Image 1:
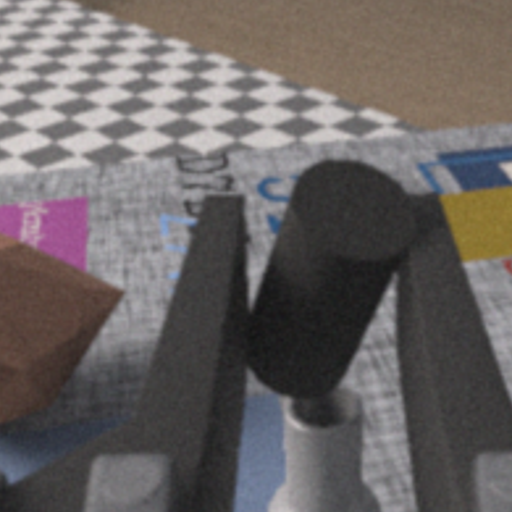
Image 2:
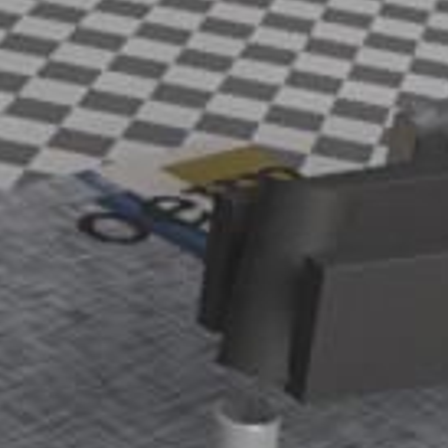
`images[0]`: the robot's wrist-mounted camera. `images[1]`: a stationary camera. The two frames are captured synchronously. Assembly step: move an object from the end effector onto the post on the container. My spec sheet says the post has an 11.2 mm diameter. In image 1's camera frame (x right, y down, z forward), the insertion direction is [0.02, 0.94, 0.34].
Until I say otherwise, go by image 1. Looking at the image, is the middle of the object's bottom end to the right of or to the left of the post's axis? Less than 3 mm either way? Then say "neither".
left
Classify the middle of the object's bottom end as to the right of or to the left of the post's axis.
left
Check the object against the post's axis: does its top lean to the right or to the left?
right
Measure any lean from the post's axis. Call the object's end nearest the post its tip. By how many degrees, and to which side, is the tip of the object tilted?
14° to the left
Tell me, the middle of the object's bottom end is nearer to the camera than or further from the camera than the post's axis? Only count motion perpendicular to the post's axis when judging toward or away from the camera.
further
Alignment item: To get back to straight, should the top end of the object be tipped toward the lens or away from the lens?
The top end should be tipped 21° away from the lens.
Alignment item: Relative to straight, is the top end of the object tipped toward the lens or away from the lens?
The top end is tipped 21° toward the lens.
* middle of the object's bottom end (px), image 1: (295, 349)
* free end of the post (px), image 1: (323, 404)
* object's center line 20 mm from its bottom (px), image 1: (332, 261)
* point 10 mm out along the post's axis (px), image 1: (323, 345)
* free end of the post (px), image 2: (246, 411)
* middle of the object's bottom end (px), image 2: (261, 375)
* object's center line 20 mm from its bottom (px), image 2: (294, 254)
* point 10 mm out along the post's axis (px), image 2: (255, 356)
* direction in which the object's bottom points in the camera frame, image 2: [-0.26, 0.96, 0.05]
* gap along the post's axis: 8.7 mm
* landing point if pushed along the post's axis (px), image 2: (254, 423)
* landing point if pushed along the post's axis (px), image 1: (296, 400)
